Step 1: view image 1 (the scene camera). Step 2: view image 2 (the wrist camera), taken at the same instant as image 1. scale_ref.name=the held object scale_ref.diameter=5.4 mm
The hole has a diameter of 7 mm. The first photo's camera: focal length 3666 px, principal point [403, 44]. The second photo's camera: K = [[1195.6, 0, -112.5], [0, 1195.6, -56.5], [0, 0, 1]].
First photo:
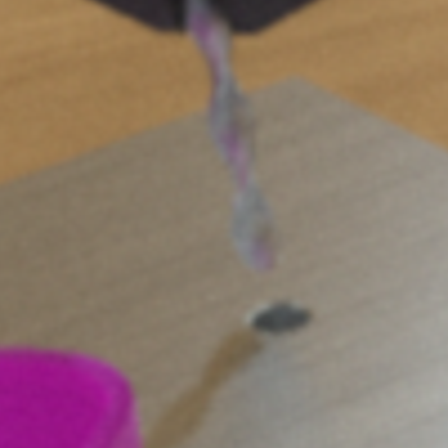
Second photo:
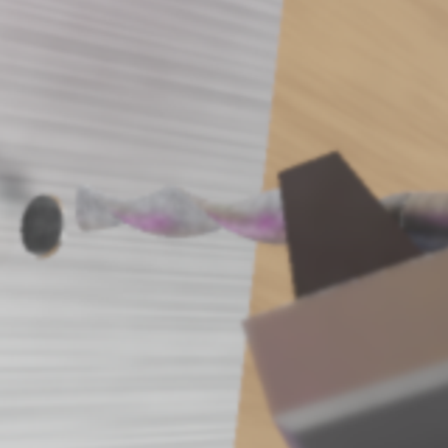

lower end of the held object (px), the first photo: [261, 265]
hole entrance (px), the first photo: [280, 317]
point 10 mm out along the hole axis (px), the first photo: [272, 240]
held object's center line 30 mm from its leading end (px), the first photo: [209, 24]
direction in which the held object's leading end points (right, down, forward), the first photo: [0.18, 0.93, 0.32]
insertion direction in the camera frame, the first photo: [0.08, 0.91, 0.40]
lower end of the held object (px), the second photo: [82, 207]
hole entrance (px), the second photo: [44, 226]
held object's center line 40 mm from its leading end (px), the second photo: [406, 222]
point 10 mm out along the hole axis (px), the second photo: [107, 241]
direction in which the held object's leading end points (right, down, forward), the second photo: [-0.58, 0.14, 0.80]
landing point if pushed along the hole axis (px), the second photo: [48, 200]
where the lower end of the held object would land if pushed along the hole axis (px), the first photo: [266, 308]
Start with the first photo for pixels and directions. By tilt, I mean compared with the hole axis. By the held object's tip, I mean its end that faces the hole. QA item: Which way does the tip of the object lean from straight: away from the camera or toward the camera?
The tip leans 5° toward the camera.
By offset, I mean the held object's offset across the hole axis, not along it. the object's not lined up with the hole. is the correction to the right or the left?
to the right
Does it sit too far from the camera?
Yes.
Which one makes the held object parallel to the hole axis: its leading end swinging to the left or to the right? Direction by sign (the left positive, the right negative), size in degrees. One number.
6
